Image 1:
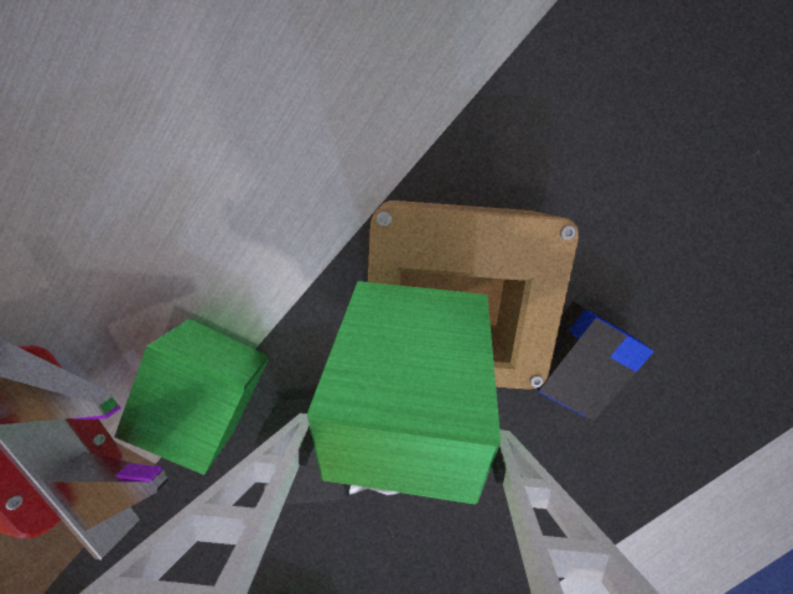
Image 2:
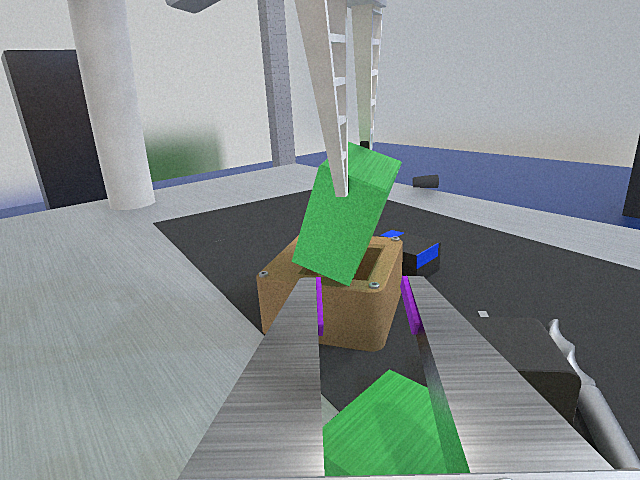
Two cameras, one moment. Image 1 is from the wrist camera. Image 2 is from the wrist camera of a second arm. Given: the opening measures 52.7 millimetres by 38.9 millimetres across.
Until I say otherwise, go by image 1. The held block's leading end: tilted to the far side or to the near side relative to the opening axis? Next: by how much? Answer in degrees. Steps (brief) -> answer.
Leading end at (418, 320)
50 mm back along its center line: (403, 432)
If it were straight, that would be at (426, 387)
The difference has a component of 46.7 px to the far side
At about 3.04 px/mm, that's 46.7 / 3.04 = 15.4 mm
Its rear end leans asin(15.4 / 50) = 18° that way, so its leading end points to the near side
Final answer: 18 deg to the near side
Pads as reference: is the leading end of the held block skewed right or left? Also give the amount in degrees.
4 deg right
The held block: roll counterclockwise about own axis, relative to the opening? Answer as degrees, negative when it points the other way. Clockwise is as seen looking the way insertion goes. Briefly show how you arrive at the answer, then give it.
Across its leading end, its midline runs from (362, 314) to (477, 327)
Matched to the opening, that would run from (362, 313) to (476, 327)
So it's rolled about 1° counterclockwise
Final answer: 1
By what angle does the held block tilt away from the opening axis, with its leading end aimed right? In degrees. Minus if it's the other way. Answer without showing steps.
12
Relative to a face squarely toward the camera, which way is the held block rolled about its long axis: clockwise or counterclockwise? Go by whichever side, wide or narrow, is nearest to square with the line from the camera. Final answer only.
counterclockwise
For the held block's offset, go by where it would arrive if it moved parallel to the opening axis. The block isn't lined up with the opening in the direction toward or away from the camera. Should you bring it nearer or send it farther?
Farther
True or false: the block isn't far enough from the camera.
True
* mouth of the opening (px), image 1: (458, 320)
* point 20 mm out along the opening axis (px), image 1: (466, 339)
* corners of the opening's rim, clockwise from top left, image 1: (401, 272), (527, 281), (511, 365), (394, 356)
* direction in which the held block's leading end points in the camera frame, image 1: [0.14, -0.62, 0.78]
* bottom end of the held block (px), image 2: (332, 254)
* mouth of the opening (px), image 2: (344, 258)
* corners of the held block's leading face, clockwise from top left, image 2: (319, 227), (366, 247), (347, 286), (293, 262)
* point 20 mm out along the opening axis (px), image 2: (343, 229)
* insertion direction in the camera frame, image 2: [0.06, 0.93, 0.36]
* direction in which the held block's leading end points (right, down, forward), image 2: [-0.25, 0.80, 0.54]
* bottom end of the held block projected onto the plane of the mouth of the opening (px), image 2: (332, 269)
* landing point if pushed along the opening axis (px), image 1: (417, 312)
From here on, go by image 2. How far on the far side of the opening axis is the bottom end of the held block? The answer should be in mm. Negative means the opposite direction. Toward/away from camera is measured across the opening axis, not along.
-16.4
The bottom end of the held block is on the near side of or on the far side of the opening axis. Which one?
near side
